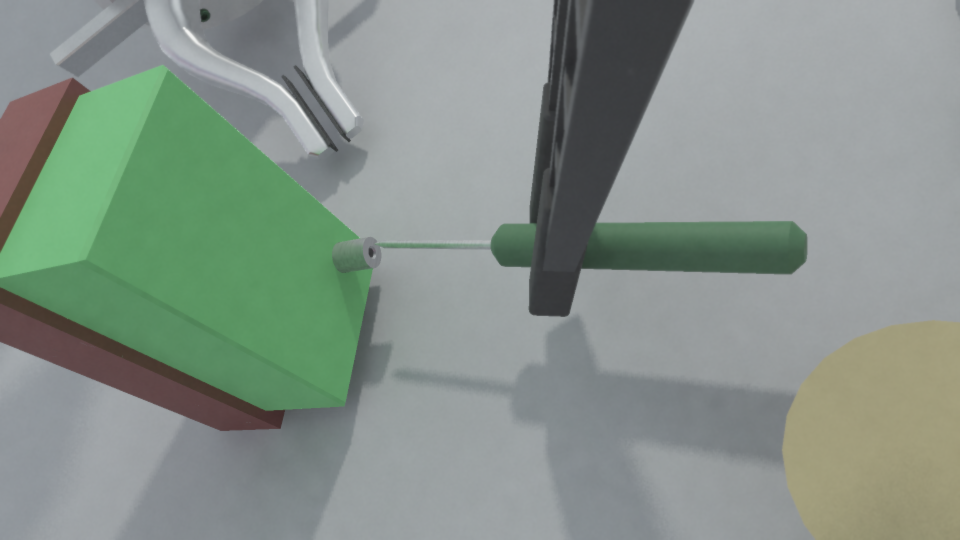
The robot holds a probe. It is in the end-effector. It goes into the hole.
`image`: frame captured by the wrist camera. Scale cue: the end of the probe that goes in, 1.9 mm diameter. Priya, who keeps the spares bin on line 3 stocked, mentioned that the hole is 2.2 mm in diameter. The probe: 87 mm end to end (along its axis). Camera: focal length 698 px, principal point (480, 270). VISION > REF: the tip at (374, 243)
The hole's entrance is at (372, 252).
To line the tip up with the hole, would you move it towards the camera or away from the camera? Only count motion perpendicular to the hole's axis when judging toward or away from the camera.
away
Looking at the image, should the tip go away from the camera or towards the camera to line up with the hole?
away
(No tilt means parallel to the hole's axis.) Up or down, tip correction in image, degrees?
Down 8°
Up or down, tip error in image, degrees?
Up 8°
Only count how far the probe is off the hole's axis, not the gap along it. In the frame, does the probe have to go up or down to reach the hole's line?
It has to go down in the frame.
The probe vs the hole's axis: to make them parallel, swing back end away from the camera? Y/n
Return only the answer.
yes
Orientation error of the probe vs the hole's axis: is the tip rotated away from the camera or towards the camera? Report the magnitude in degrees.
away, 6 deg
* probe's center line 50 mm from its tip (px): (585, 245)
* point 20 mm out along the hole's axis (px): (449, 239)
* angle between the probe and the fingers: 64 deg
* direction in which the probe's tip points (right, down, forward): [-0.85, -0.03, 0.52]
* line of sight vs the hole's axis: 56 deg
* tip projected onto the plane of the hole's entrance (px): (365, 245)
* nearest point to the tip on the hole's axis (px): (381, 250)
